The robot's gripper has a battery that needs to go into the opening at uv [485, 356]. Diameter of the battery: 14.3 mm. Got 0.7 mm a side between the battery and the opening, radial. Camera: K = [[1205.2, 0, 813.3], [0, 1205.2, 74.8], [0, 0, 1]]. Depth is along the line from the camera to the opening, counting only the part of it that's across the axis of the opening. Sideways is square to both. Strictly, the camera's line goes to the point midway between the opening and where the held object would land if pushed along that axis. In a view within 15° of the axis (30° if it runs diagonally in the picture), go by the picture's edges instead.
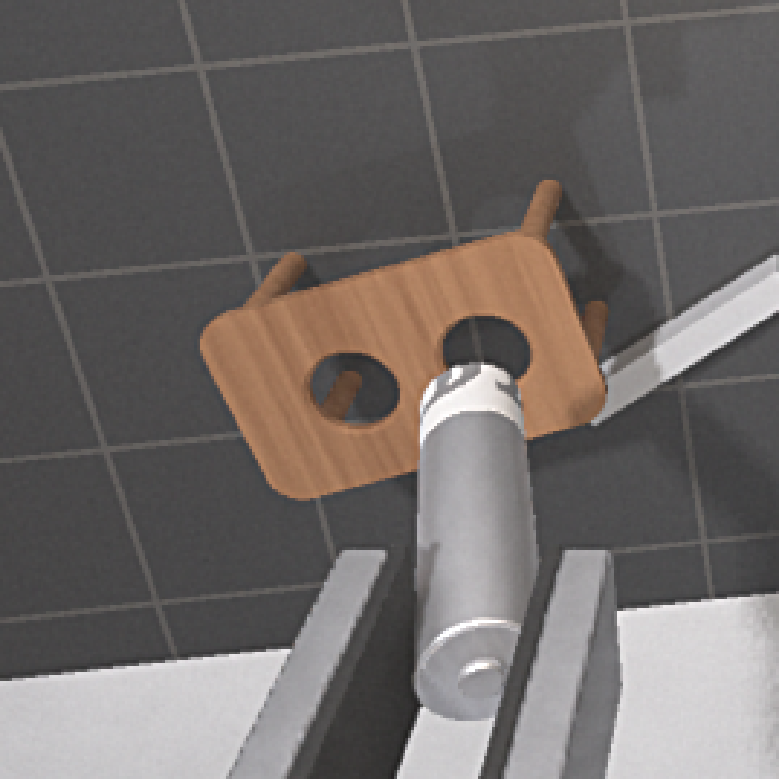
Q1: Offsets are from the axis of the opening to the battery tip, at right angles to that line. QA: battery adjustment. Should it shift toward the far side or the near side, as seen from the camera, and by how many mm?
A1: Far side, 13.1 mm

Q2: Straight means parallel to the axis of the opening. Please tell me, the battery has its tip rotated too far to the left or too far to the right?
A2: Too far to the left.

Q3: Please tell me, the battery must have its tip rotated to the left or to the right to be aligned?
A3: To the right.

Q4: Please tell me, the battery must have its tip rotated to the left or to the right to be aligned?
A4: To the right.
